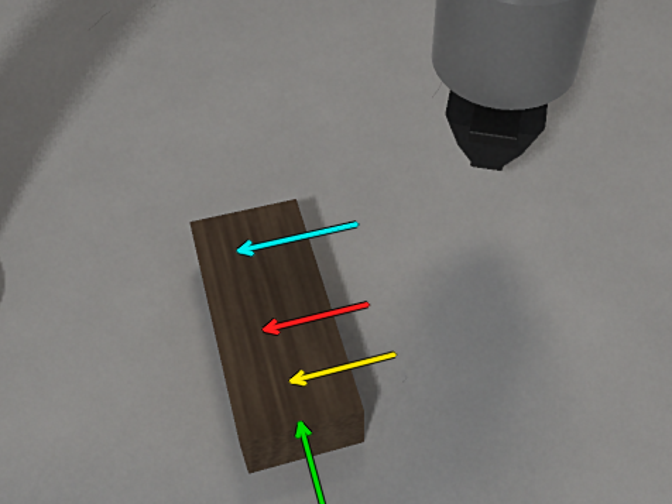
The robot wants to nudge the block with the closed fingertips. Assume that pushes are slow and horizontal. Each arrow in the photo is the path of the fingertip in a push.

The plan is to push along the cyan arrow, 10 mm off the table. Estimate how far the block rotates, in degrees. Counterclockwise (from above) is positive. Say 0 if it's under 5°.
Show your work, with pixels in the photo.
The push goes from (355, 224) to (239, 250).
In the photo, it goes mostly left.
The center of mass is at (273, 328). Projected to the push's height, it's at (275, 335).
The push's line passes above the center of mass.
Pushing left, above the center of mass, turns it counterclockwise.
Answer: 37
